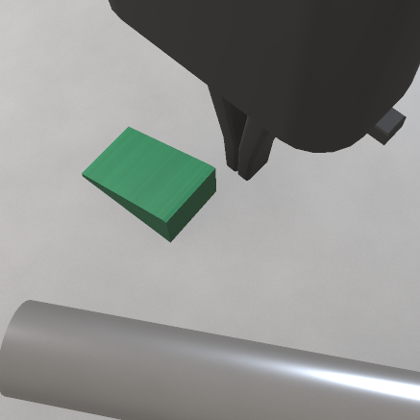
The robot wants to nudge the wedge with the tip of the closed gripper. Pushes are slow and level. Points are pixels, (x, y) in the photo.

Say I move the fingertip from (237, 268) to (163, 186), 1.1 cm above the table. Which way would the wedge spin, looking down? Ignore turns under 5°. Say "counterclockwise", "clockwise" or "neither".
neither
